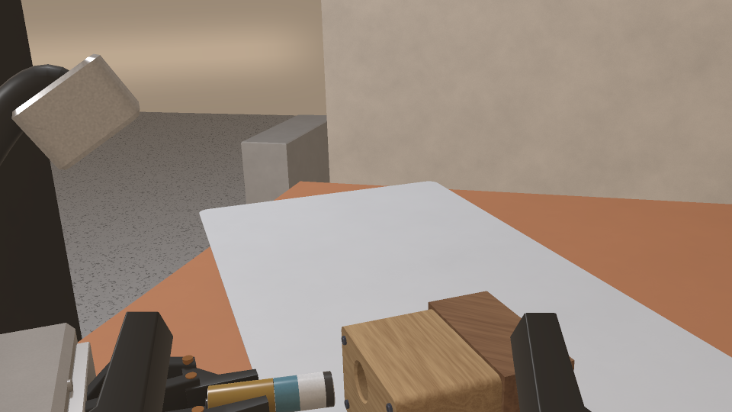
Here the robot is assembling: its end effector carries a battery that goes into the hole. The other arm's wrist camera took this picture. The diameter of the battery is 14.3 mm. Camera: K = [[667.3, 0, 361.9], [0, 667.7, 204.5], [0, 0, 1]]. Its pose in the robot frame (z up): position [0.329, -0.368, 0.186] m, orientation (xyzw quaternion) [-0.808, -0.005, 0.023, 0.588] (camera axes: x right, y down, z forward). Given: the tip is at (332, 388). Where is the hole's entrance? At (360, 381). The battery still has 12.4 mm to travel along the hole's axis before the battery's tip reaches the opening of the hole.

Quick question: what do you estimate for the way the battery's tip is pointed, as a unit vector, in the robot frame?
[0.98, 0.21, 0.00]
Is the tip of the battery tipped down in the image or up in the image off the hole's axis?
down
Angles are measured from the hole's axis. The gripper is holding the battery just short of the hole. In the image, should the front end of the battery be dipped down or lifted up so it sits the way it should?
up
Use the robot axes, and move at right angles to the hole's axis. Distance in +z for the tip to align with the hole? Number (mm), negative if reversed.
0
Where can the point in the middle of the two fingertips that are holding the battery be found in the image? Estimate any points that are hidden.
(263, 397)
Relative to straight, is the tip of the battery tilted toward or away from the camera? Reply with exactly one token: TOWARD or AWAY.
TOWARD
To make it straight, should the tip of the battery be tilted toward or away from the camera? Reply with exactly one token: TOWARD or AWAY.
AWAY
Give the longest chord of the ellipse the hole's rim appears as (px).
39 px
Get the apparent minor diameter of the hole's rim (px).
10 px
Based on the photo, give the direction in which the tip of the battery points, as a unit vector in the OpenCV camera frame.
[0.98, -0.08, 0.16]
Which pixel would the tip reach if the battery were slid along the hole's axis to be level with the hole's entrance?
(361, 382)
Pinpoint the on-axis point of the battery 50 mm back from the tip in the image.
(209, 404)
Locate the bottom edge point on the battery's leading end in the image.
(334, 406)
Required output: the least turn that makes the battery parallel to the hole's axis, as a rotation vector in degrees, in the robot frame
[0, 0, 9]
